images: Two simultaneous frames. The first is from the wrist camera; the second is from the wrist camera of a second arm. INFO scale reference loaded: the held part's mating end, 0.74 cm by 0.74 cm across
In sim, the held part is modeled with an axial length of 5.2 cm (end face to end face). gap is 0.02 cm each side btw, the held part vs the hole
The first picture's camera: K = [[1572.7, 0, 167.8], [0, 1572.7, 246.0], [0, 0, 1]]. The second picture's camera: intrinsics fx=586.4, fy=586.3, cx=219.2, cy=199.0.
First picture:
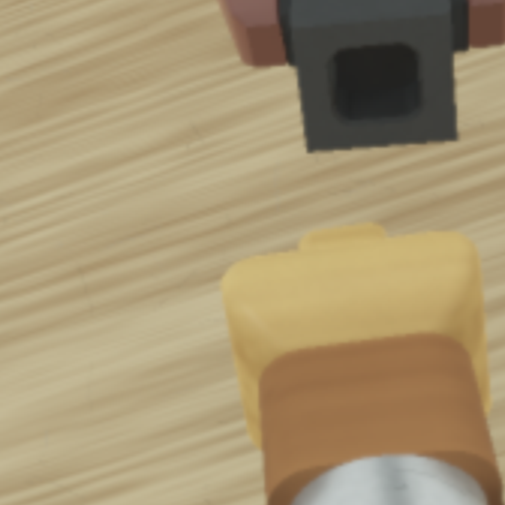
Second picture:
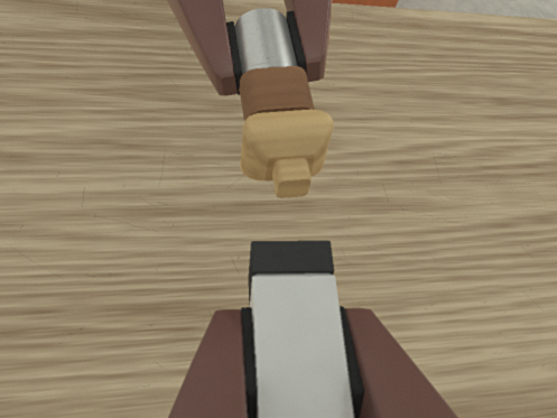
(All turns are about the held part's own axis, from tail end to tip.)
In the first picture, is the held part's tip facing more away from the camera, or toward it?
away

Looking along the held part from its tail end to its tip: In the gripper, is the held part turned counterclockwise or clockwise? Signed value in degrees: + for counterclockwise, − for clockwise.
8
